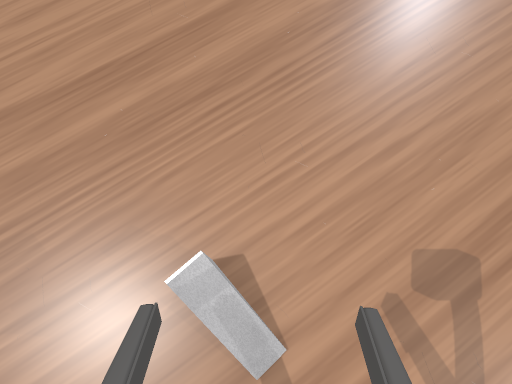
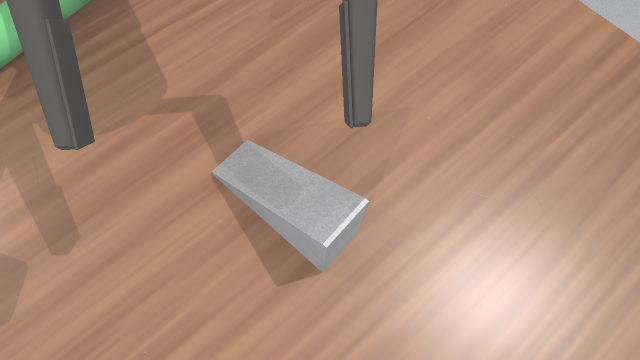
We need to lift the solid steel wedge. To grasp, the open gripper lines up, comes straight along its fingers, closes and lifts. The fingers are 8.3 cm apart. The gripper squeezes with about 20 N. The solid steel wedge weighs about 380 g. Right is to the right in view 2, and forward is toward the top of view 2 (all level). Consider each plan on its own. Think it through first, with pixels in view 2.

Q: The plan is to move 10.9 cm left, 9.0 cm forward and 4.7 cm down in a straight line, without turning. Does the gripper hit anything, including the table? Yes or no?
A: Path of the gripper's tip: (219, 135) to (33, 20)
Height above the table: 8.2 cm to 3.5 cm
Nothing is in the way.
Answer: No

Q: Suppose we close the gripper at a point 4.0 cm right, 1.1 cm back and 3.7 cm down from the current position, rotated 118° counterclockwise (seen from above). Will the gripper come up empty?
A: Open fingertips: (281, 131) and (403, 297)
Their height above the table: 4.5 cm
Way in: clear.
The fingers overlap it by 0.9 cm from their tips.
They meet a corner or a slope.
That's too steep for friction to hold.
Answer: Yes.

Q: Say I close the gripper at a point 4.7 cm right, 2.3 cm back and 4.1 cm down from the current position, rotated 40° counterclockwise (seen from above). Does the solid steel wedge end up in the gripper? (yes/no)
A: Open fingertips: (276, 318) and (420, 170)
Their height above the table: 4.1 cm
Way in: clear.
The fingers overlap it by 1.0 cm from their tips.
Width at the pads: 2.5 cm
Once gripped, the pads press on it head-on.
Weight: about 380 g
Center of mass: (298, 206)
The pads can hold that.
Answer: yes
